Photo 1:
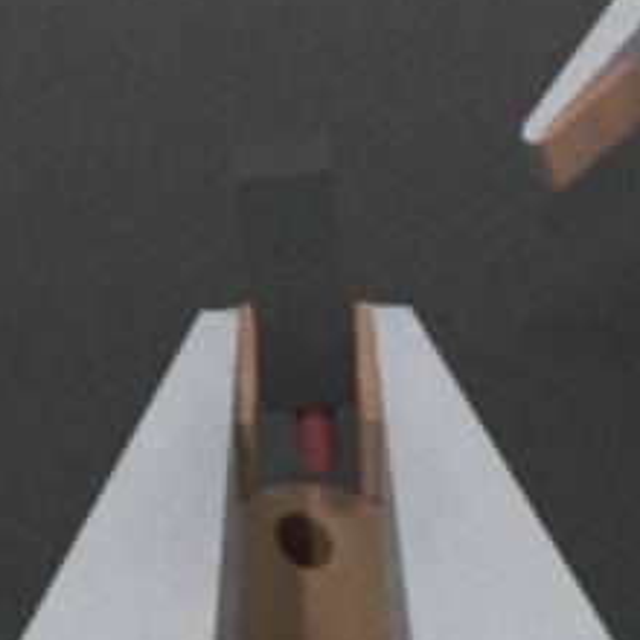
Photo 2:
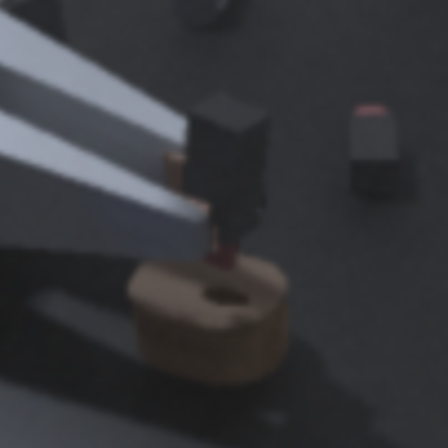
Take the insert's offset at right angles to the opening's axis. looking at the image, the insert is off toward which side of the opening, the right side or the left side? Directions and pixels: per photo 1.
the right side
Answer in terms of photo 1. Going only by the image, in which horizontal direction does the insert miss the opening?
Rightward
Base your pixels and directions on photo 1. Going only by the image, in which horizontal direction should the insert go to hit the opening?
Leftward
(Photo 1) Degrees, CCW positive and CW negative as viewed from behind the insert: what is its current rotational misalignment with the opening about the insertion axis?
-13°
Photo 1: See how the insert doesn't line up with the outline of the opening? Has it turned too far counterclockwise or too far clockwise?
clockwise
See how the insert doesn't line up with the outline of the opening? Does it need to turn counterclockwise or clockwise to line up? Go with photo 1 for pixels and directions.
counterclockwise
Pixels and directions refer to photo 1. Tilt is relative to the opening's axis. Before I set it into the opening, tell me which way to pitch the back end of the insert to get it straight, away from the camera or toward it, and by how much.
Toward the camera by 7°
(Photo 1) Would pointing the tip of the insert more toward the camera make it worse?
Yes
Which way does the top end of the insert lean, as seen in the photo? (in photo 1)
Left
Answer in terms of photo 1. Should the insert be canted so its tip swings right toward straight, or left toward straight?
Left
